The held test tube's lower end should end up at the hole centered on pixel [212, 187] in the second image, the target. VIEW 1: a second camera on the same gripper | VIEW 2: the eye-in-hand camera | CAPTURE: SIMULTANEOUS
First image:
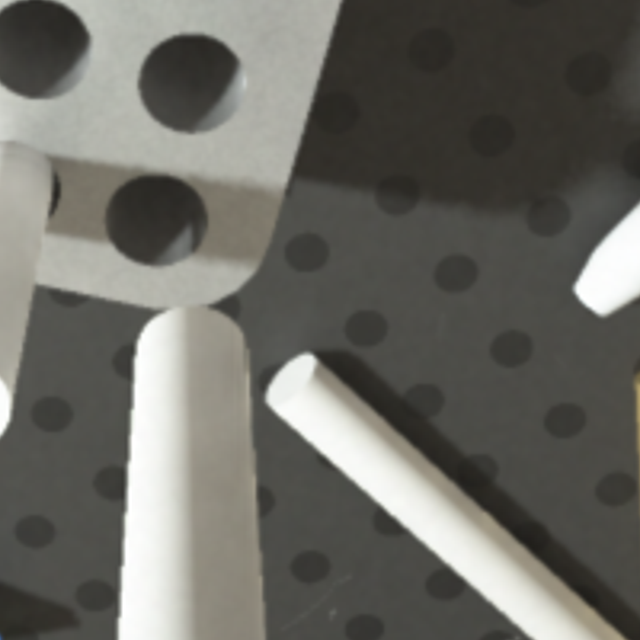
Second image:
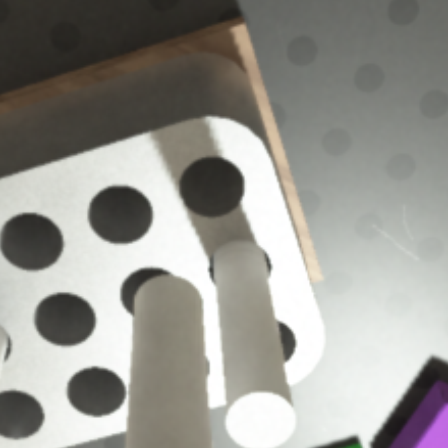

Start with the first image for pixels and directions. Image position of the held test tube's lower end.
[192, 349]
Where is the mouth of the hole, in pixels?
[156, 220]
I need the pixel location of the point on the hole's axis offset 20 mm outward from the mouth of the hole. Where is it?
[152, 296]
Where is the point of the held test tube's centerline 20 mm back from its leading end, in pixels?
[192, 465]
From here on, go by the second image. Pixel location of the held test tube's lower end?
[168, 302]
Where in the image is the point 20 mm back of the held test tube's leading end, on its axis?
[168, 376]
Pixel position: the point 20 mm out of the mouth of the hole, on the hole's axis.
[216, 233]
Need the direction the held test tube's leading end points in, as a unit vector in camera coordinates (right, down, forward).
[0.00, -0.41, 0.91]
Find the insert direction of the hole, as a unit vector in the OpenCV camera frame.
[0.00, -0.41, 0.91]
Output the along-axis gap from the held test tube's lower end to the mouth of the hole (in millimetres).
44.1 mm
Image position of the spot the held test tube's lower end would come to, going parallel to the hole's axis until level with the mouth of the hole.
[168, 187]
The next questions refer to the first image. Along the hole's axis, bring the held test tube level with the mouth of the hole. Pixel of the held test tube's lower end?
[192, 168]
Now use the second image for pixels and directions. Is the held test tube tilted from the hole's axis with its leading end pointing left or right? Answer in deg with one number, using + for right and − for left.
0
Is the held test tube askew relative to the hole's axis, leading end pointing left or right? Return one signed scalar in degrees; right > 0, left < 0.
0
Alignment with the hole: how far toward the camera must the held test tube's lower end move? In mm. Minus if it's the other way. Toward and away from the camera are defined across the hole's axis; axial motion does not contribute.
-0.5
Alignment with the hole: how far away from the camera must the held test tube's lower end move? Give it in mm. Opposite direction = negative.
0.5
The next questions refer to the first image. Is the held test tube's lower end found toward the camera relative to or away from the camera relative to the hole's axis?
Toward
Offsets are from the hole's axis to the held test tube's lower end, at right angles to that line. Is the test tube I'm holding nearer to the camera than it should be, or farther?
It's nearer than it should be.
